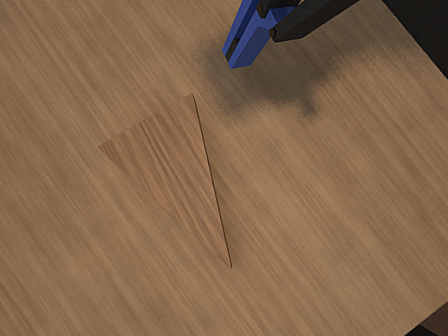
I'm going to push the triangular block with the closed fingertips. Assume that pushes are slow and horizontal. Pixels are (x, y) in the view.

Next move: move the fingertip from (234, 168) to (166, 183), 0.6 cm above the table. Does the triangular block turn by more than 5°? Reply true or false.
true

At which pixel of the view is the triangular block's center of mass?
(175, 169)

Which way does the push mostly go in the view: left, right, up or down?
left
